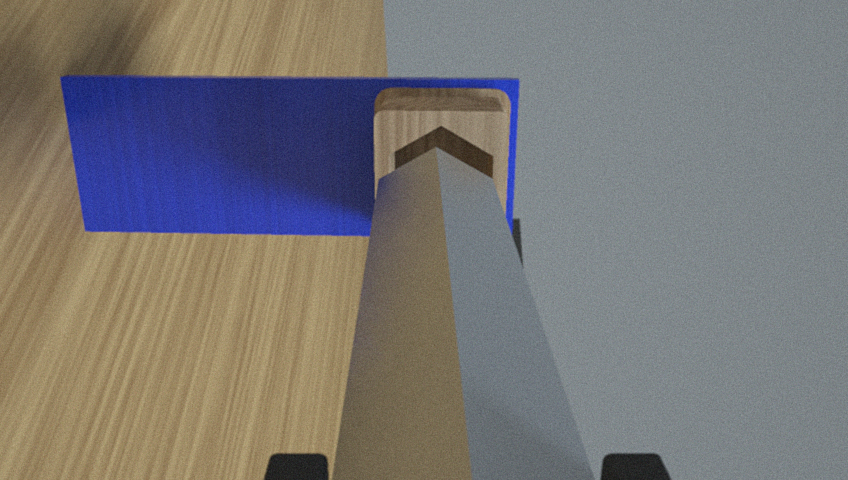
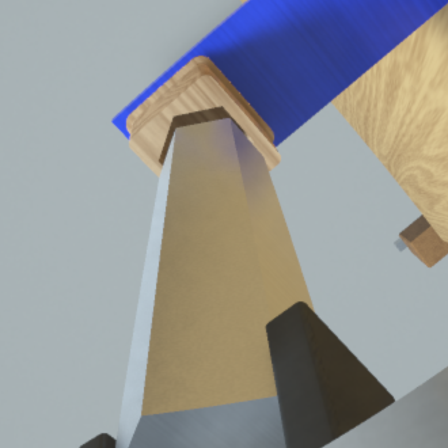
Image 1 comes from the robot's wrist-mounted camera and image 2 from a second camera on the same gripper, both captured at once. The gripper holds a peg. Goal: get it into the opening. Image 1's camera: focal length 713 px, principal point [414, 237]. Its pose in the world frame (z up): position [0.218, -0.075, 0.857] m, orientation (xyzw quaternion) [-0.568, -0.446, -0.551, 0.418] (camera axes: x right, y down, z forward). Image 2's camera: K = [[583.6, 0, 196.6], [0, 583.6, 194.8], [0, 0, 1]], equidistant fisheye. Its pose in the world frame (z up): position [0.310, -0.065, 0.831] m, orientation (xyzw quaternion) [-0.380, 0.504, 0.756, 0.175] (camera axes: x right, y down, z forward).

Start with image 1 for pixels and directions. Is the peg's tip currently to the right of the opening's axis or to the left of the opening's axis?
left
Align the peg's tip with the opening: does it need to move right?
yes
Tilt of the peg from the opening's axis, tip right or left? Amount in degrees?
left, 2.8°
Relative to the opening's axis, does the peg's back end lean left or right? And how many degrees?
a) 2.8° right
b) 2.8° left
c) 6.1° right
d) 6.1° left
a
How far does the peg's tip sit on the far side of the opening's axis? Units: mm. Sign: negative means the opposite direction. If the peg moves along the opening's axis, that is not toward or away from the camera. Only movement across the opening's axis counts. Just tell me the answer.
0.9
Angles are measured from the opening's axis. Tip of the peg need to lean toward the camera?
No
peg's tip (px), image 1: [435, 210]
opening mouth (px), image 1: [440, 184]
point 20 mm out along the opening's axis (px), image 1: [439, 210]
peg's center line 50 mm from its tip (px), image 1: [444, 323]
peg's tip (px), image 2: [211, 166]
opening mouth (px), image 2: [206, 151]
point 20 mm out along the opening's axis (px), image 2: [212, 174]
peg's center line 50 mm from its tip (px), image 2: [217, 257]
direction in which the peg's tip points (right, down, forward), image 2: [0.00, -0.37, 0.93]
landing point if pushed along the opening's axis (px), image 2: [206, 147]
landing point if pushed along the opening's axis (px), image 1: [436, 188]
